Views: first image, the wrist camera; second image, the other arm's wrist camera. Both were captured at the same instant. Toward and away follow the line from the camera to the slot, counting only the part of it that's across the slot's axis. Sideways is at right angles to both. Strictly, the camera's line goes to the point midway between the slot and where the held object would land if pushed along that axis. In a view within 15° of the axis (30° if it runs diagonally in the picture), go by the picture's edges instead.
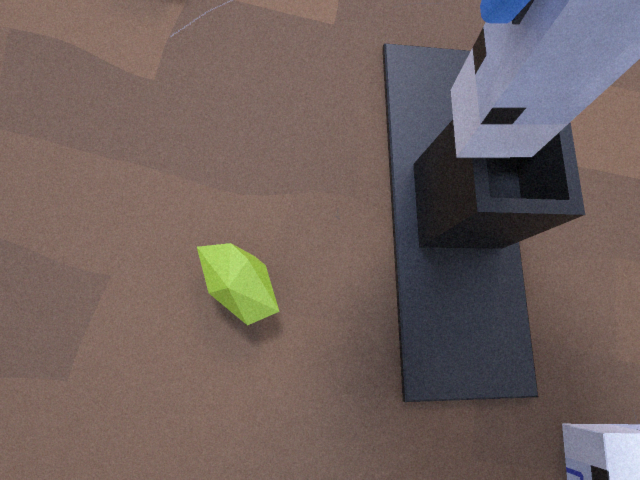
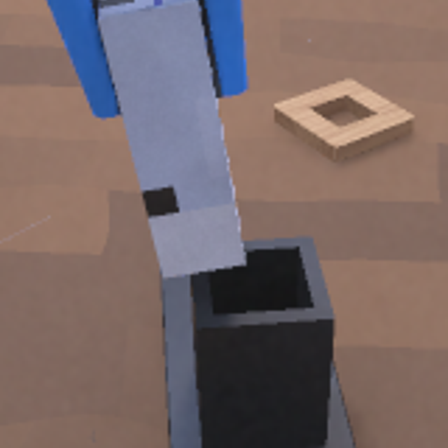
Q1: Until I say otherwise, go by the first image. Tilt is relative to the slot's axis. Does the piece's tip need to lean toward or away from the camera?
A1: It needs to lean toward the camera.

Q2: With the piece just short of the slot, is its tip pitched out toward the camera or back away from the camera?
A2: Back away from the camera

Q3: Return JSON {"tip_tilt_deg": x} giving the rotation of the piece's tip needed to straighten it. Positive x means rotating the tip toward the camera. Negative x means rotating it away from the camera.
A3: {"tip_tilt_deg": 6}

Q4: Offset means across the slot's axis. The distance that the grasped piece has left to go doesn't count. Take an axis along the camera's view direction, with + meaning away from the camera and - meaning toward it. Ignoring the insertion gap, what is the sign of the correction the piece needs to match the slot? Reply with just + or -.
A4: +

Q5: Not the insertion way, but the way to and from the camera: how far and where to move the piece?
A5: 6 mm farther from the camera

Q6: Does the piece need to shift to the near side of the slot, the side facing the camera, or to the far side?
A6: far

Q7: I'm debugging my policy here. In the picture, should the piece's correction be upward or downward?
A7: Downward

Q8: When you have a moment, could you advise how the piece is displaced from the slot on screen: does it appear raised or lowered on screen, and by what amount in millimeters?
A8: Raised, 13 mm

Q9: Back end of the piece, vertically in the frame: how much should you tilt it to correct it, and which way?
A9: 5°, down

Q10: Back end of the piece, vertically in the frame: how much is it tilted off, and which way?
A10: 5°, up
